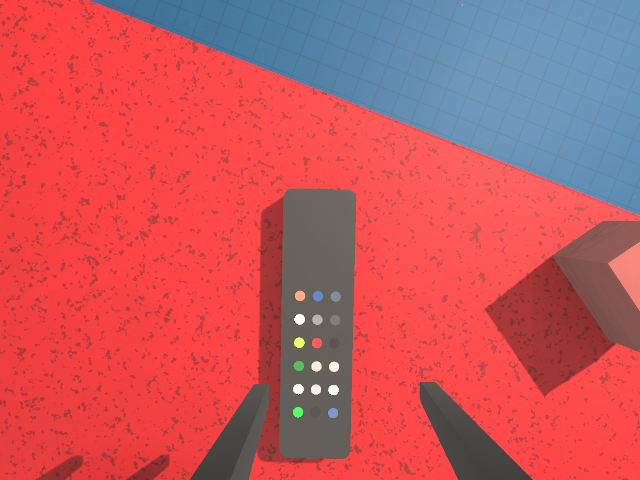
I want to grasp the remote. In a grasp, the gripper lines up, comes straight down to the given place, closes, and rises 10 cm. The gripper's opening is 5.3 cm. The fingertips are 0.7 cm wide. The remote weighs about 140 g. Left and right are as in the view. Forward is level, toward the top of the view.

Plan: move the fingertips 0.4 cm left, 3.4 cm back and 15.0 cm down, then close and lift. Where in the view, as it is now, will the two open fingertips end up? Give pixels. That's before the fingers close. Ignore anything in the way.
[290, 354] and [364, 353]

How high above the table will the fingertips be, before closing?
0.4 cm

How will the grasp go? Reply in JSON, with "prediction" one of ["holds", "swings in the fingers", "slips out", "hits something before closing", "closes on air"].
{"prediction": "hits something before closing"}

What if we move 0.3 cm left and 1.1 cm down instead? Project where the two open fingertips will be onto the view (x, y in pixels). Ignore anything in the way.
[264, 380] and [404, 378]

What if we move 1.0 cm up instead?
[265, 404] and [426, 402]

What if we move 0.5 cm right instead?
[284, 392] and [434, 390]

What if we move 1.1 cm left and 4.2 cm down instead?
[256, 354] and [373, 353]

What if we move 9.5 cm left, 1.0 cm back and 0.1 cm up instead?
[0, 420] and [150, 418]

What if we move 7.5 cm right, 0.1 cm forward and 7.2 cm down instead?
[429, 335] and [530, 334]

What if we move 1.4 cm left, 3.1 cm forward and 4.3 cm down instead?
[249, 286] and [366, 284]

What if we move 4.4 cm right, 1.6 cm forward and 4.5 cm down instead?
[377, 319] and [494, 317]
